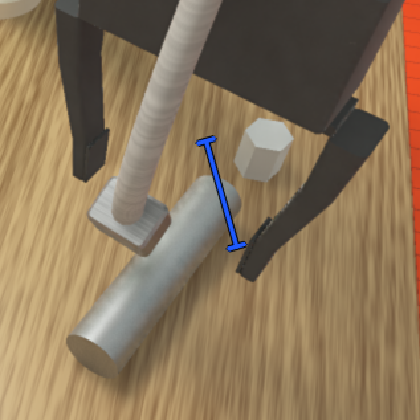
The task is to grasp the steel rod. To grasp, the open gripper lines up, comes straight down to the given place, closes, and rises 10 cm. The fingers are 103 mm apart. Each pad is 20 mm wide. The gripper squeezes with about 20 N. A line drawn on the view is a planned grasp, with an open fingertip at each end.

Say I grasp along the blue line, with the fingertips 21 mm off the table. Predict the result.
It slips out as the fingers close.
